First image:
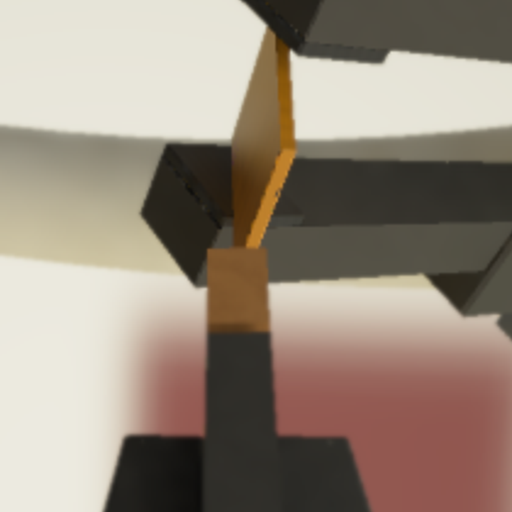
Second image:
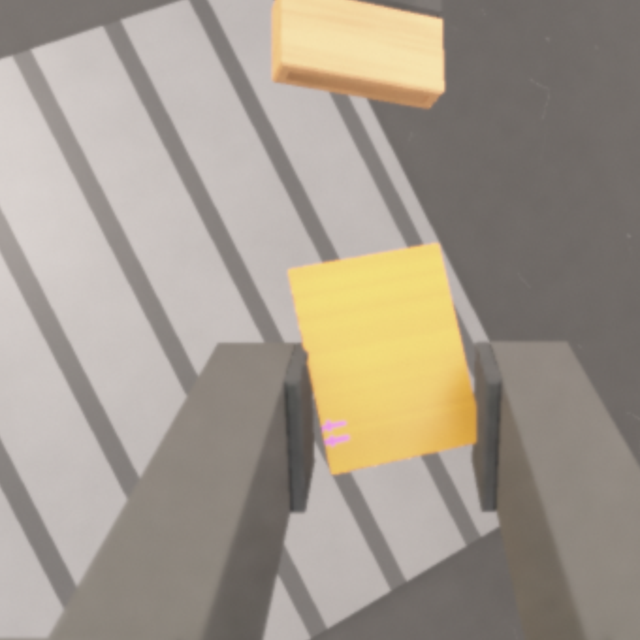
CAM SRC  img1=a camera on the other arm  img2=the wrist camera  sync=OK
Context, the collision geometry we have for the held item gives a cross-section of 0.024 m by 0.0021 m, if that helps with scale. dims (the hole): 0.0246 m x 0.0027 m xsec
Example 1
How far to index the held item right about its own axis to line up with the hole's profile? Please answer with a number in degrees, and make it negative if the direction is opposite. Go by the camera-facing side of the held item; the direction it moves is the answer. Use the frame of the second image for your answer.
13
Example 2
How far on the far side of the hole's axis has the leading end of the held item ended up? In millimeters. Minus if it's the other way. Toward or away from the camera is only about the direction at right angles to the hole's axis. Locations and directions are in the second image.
-4.8
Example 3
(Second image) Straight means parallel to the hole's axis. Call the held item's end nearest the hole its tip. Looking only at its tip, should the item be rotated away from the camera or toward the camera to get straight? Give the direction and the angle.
Away from the camera, 4°
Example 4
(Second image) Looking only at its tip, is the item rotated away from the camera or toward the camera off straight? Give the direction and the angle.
Toward the camera, 4°
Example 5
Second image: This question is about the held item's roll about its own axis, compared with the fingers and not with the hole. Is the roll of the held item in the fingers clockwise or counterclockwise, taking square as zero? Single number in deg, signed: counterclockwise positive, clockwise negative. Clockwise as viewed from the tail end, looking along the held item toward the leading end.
-8
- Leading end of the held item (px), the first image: (262, 218)
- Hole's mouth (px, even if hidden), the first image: (232, 349)
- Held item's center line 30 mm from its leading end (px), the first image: (257, 83)
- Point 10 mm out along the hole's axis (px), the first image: (231, 299)
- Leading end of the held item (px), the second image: (363, 257)
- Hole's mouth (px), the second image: (359, 88)
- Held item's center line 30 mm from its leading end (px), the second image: (405, 445)
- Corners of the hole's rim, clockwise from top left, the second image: (289, 71), (429, 96), (423, 103), (285, 79)
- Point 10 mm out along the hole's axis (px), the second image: (360, 144)
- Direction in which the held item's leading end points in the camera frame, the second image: [-0.22, -0.97, 0.09]
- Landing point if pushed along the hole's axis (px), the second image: (361, 73)
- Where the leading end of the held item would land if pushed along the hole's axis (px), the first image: (270, 357)
